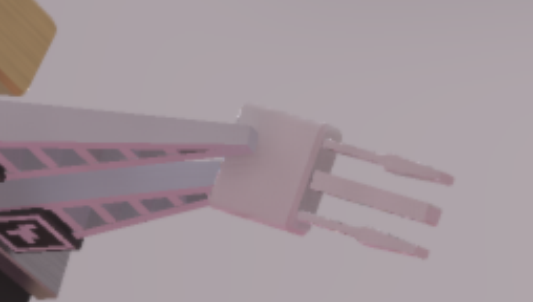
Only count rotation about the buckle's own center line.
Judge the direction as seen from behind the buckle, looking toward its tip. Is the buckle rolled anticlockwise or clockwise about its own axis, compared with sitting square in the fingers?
clockwise
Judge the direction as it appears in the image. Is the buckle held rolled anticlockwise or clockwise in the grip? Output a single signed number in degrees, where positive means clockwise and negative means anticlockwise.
-18
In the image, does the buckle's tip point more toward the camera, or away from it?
toward
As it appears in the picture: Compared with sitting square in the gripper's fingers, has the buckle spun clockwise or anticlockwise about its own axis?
anticlockwise
